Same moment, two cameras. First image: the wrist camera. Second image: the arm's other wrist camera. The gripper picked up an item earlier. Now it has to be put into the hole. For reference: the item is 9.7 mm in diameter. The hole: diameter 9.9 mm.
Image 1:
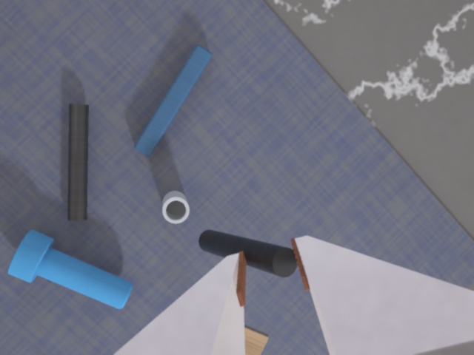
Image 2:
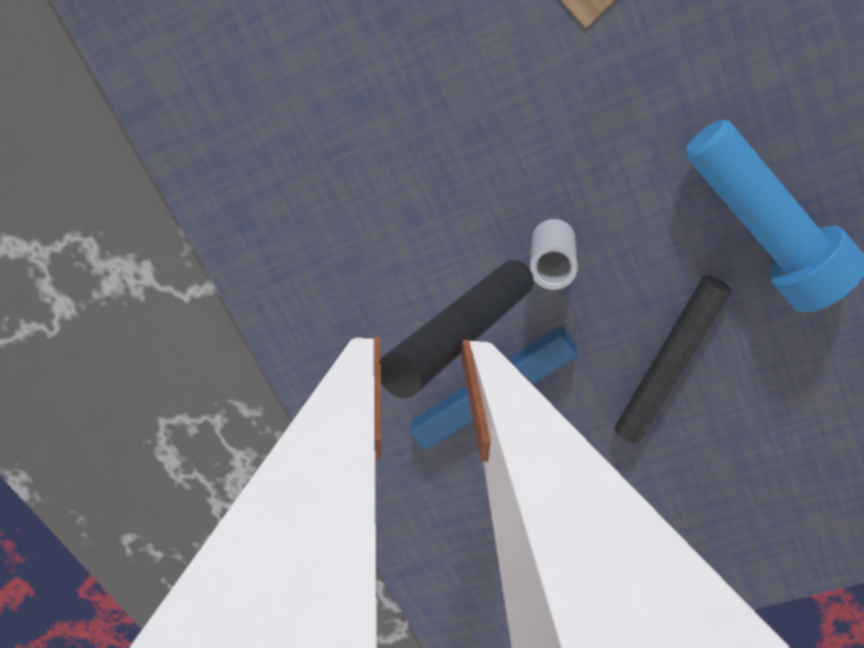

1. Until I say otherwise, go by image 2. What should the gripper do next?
Swing the item's back end 20° right, pivoting on its tip. Move the item 9.9 mm right and 11.3 mm farther from the camera. Then push it straight in.
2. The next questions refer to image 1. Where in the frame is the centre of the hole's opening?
(175, 210)
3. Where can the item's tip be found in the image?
(208, 240)
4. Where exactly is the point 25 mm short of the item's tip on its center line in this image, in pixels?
(235, 248)
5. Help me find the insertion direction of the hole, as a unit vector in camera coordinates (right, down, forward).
[-0.15, -0.10, 0.98]
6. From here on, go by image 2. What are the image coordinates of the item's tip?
(515, 278)
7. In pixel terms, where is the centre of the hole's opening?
(553, 267)
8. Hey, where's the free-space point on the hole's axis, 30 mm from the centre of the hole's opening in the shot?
(553, 309)
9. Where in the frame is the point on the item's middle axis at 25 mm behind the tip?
(474, 313)
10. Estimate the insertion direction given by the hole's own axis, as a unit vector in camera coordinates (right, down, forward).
[0.12, -0.42, 0.90]
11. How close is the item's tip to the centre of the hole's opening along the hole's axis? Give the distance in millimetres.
37.5 mm
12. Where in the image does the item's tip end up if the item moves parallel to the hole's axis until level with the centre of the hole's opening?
(520, 229)
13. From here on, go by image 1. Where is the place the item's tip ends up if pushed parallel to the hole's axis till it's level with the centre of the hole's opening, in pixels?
(202, 224)
